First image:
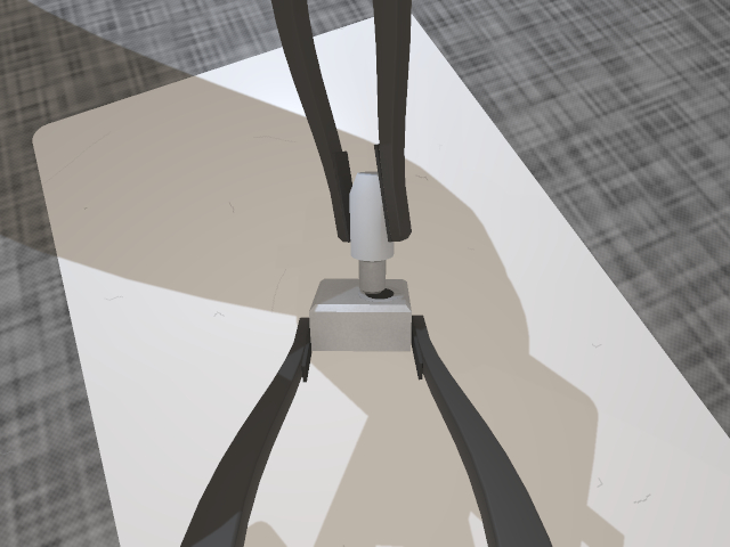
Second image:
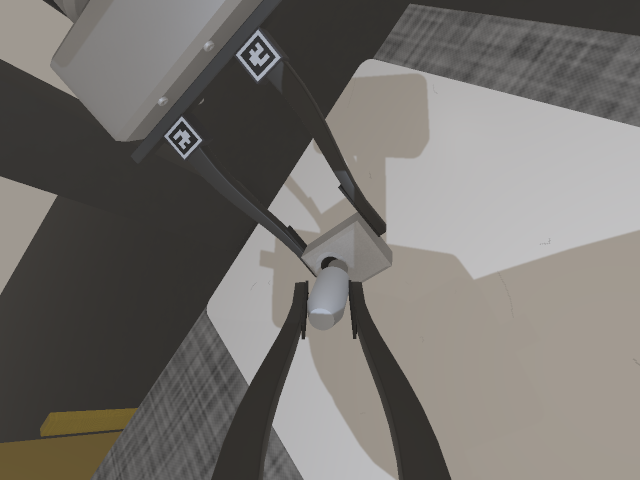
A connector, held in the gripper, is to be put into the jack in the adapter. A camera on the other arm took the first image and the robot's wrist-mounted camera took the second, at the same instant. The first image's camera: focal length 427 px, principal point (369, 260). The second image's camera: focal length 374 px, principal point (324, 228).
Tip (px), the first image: (372, 290)
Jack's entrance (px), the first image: (379, 293)
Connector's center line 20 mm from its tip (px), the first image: (372, 238)
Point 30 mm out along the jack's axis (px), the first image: (379, 212)
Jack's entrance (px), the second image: (331, 266)
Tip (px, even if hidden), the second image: (338, 267)
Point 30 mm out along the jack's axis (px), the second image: (319, 300)
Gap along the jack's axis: 0 mm
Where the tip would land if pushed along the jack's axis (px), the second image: (338, 267)
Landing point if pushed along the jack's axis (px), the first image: (372, 290)
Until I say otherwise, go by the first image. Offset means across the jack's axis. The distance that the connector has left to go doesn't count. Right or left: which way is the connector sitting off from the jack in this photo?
left
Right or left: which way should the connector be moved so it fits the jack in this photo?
right
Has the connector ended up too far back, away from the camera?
Yes
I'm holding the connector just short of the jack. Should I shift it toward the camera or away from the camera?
I should shift it toward the camera.
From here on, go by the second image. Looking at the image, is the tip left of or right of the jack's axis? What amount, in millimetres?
3 mm right
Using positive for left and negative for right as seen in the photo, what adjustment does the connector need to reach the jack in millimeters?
+3 mm
